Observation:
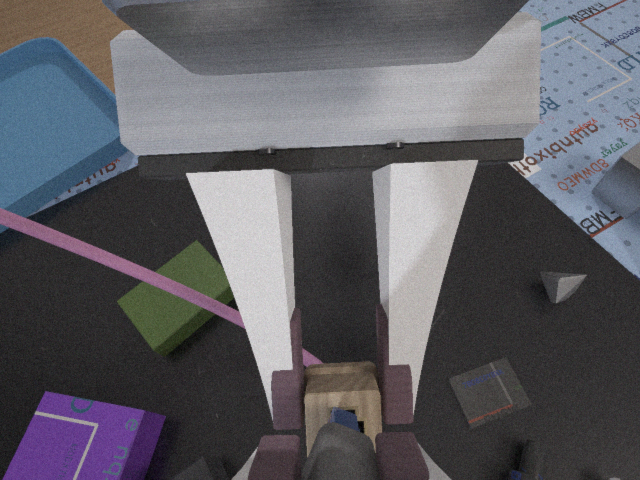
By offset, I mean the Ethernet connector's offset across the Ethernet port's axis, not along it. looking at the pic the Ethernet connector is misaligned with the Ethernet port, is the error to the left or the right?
to the left
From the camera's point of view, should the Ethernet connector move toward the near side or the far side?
Toward the far side.
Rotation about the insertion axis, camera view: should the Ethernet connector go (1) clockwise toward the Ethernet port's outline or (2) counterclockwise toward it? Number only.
2
